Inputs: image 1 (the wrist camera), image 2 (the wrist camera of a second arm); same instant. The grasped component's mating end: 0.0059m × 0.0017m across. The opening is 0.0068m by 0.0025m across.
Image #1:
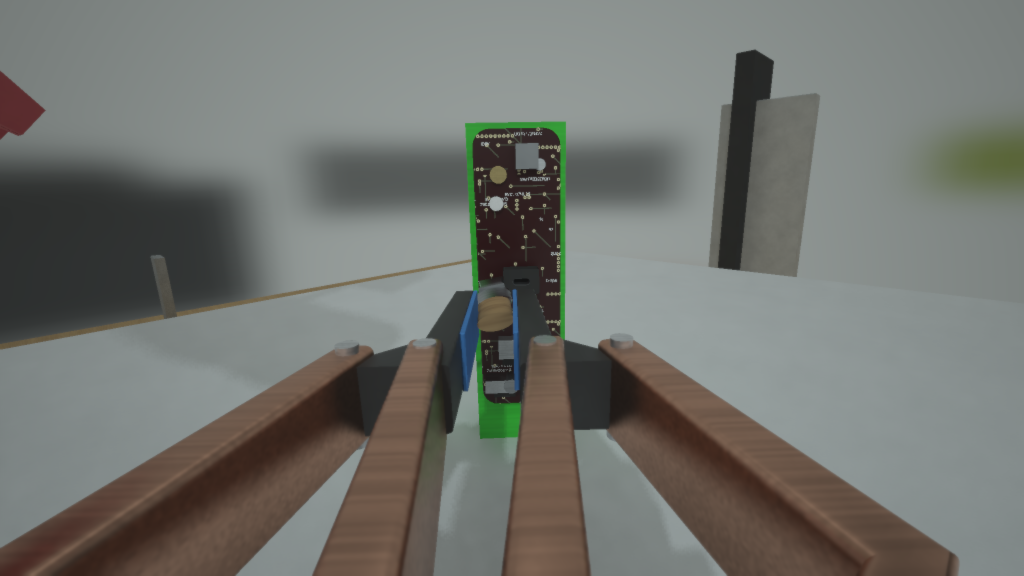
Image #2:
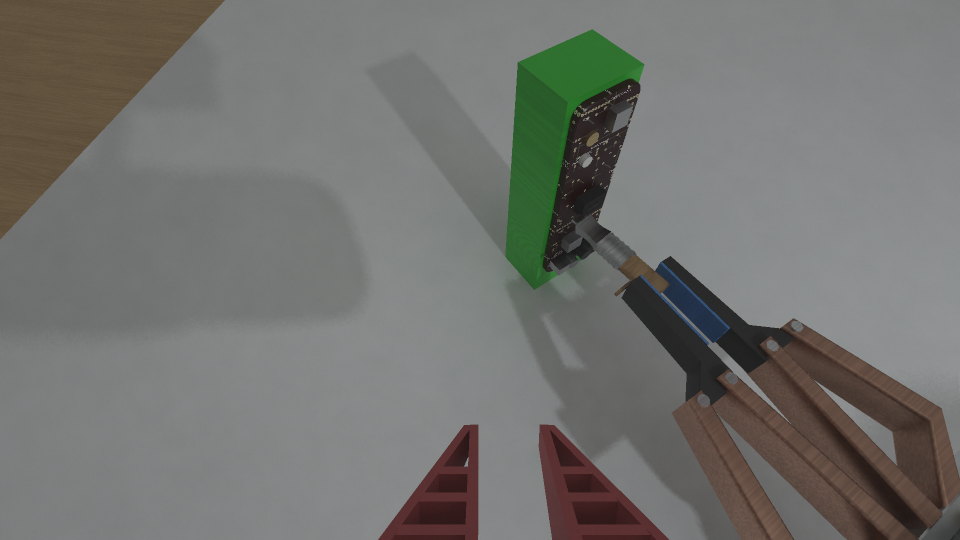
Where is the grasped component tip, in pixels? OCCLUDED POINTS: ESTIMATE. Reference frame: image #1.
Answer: (492, 284)

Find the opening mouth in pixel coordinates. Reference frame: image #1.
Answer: (521, 281)

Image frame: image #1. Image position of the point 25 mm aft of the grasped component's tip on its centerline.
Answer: (493, 298)

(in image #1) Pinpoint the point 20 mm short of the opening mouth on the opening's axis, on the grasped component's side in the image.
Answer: (523, 293)

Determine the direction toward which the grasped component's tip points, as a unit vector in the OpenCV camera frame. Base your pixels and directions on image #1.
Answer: [-0.08, -0.21, 0.97]

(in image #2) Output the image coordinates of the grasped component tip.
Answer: (575, 217)

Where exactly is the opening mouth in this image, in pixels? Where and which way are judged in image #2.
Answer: (594, 205)

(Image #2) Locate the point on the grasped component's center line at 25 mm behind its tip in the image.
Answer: (612, 249)

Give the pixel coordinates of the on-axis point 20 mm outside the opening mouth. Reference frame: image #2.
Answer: (622, 231)

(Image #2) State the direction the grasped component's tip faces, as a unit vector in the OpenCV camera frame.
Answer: [-0.60, -0.66, 0.45]

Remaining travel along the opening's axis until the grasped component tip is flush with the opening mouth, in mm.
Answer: 0 mm

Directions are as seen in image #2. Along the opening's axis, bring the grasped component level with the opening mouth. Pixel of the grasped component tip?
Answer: (575, 216)

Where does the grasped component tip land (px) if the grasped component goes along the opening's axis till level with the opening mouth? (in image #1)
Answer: (492, 284)

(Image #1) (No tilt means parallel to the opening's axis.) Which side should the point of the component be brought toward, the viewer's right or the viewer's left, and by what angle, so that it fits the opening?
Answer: The viewer's right, 2°

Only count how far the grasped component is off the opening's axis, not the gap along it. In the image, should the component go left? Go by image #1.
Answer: No

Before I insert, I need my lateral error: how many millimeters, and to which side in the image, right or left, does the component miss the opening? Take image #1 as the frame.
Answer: 12 mm, left

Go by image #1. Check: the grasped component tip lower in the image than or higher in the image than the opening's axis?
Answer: lower

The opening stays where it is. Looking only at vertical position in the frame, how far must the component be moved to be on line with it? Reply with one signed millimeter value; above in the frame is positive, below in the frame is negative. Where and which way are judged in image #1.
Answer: +1 mm

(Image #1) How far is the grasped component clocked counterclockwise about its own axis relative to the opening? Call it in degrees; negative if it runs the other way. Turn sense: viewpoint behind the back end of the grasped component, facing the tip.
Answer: 10

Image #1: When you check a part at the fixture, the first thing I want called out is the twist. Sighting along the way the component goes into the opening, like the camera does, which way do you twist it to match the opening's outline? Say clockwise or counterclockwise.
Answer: clockwise

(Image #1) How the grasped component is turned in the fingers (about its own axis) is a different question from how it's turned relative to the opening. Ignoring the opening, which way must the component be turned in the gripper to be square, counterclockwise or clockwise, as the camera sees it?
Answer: It must be turned clockwise in the gripper.

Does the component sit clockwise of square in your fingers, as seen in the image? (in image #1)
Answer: No

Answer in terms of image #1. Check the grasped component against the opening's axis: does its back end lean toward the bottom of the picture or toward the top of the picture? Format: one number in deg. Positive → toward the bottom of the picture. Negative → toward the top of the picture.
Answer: -1
